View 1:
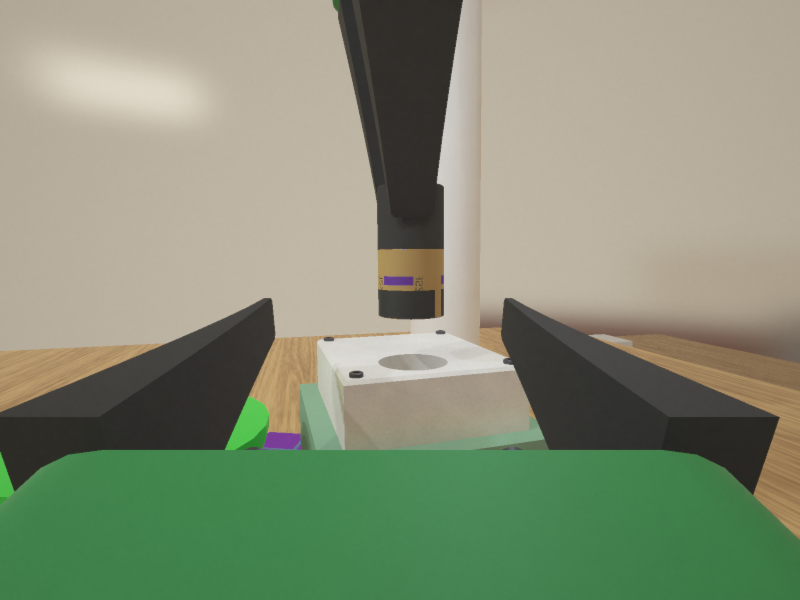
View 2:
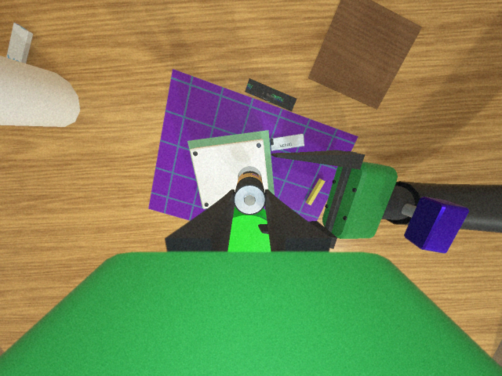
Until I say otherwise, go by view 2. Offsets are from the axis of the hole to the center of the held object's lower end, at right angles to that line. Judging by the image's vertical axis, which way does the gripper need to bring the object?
Up
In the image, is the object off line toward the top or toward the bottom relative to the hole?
Toward the bottom
